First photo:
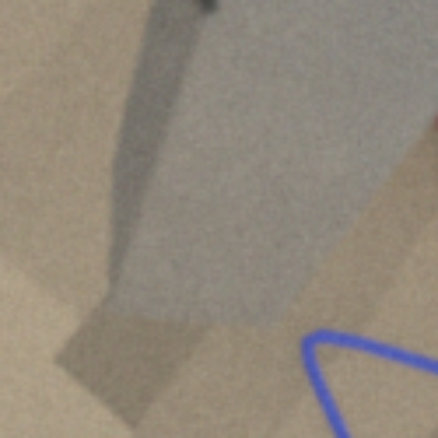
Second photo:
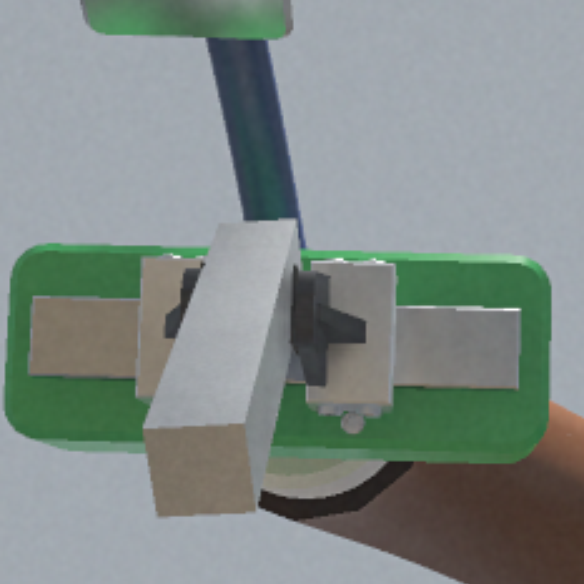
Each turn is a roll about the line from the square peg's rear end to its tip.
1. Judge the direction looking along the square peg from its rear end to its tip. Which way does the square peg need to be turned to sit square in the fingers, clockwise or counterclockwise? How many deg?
counterclockwise, 5°

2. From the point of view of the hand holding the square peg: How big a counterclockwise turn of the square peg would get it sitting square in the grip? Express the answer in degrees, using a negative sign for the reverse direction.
5

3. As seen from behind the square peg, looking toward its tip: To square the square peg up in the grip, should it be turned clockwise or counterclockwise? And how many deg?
counterclockwise, 5°
